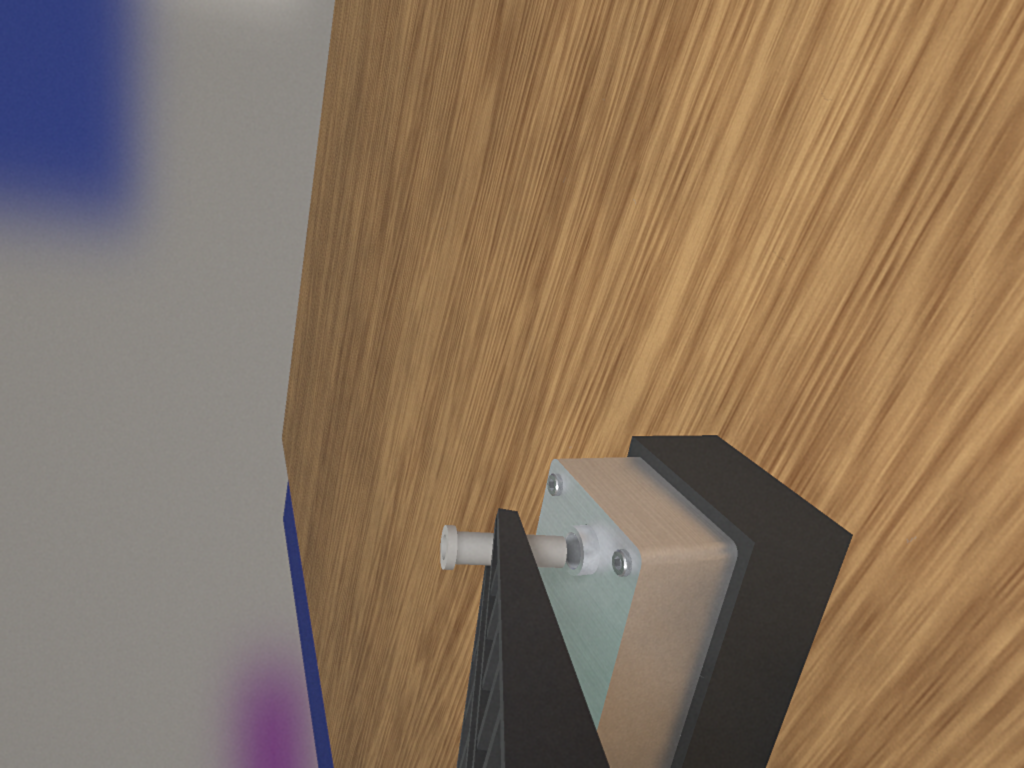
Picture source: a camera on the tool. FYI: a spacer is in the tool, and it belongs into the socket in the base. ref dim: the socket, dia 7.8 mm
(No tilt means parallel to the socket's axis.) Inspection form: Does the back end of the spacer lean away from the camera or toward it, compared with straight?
The back end leans 9° away from the camera.
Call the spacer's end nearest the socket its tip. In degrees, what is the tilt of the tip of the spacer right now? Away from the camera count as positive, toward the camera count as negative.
-9°
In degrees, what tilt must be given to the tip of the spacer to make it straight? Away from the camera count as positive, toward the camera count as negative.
+9°
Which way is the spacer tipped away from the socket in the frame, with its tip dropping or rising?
dropping
